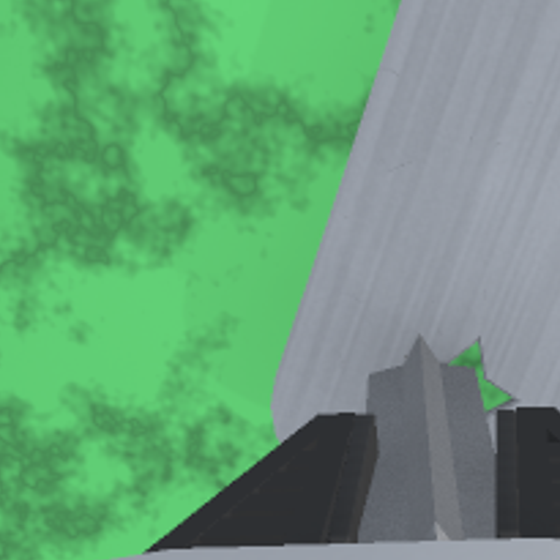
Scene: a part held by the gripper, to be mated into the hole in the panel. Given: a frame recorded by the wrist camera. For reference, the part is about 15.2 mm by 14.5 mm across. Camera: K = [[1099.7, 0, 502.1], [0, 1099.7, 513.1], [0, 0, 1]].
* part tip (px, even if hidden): (422, 386)
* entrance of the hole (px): (455, 397)
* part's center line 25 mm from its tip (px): (428, 448)
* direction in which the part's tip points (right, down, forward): [-0.09, -0.41, 0.91]
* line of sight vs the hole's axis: 15.7 degrees
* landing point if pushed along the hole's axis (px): (423, 384)

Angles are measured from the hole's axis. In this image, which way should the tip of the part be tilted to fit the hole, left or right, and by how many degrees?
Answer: Right, 5.9 degrees

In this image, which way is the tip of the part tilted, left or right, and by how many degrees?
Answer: Left, 5.9 degrees

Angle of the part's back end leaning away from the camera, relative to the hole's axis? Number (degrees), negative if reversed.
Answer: 1.7

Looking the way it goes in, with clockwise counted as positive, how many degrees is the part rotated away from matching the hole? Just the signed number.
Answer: -23.9

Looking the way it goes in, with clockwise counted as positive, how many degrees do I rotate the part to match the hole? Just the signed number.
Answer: +23.9

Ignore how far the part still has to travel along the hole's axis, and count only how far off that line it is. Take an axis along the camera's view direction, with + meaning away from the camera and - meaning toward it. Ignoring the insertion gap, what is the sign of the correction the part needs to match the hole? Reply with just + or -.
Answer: +

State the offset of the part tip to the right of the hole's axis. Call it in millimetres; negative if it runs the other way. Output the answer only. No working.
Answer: -5

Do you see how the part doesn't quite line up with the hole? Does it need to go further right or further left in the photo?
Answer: It needs to go further right.
